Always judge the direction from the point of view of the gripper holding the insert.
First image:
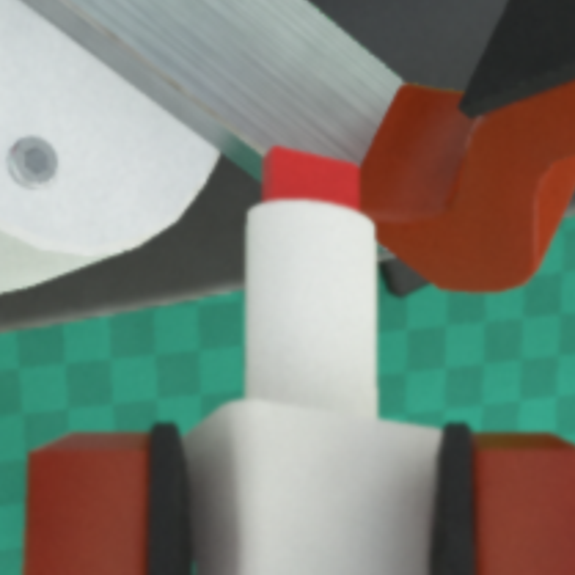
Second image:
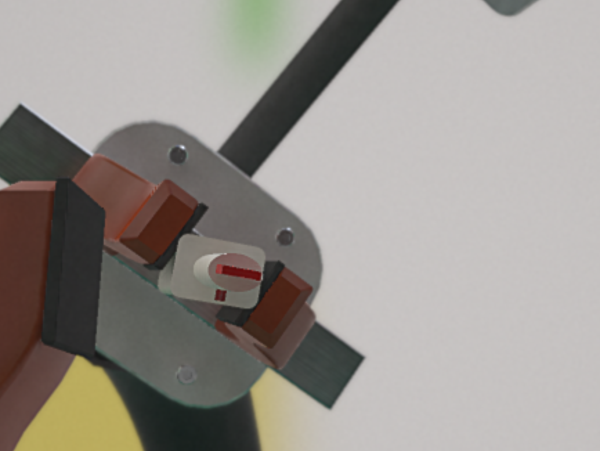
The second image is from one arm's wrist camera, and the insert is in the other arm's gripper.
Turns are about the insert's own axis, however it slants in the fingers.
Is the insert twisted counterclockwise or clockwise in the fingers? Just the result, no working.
Clockwise
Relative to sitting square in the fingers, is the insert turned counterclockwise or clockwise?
Clockwise
